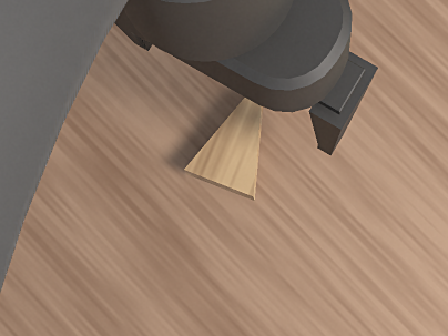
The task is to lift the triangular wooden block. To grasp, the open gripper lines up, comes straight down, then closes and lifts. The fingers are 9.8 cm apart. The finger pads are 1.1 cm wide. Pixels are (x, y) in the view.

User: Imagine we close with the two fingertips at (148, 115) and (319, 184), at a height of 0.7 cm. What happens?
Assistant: It's held firmly, and lifts cleanly.
